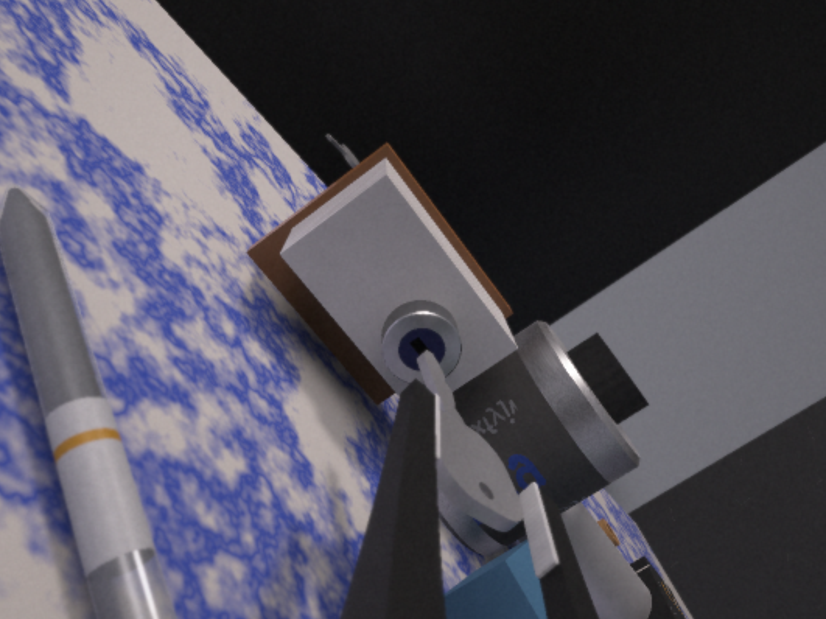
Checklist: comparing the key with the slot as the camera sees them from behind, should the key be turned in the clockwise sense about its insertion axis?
Yes

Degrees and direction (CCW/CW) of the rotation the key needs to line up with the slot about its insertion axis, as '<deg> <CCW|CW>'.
11 CW

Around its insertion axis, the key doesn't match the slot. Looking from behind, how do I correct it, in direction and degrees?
Clockwise by 11°

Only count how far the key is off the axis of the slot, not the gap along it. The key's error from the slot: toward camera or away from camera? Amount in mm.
Toward camera, 4.1 mm.

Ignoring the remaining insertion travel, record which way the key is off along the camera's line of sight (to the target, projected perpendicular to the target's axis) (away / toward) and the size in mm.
Toward, 4.1 mm

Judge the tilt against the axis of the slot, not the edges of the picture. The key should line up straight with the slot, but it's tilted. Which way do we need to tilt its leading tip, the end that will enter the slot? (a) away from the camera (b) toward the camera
a

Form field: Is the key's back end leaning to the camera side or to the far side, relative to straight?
The back end leans 14° to the far side.

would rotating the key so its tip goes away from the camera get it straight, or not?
yes

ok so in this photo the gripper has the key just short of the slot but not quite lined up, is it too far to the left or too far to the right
too far to the right

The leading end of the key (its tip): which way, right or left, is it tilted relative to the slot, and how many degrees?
Left, 8°
